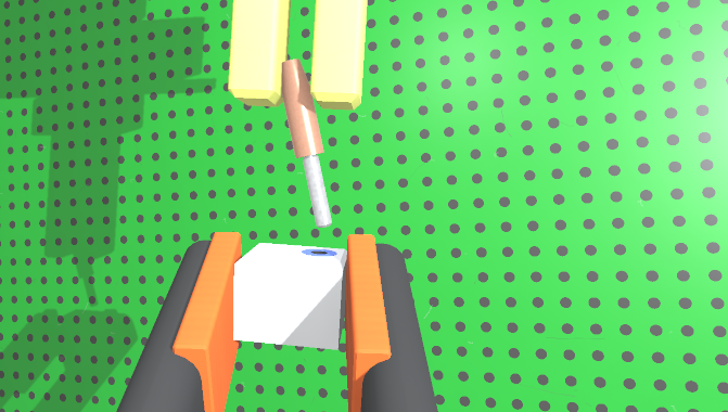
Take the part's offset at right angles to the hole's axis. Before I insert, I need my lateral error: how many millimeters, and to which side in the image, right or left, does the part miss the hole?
1 mm, right
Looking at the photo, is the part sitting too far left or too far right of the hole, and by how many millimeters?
Too far right, 1 mm
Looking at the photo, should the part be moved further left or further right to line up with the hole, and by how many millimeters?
Further left, 1 mm
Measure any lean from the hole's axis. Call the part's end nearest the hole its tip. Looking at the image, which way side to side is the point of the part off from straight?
Right
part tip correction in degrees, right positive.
-15
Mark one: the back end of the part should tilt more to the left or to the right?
right
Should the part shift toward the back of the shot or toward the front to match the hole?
Toward the back
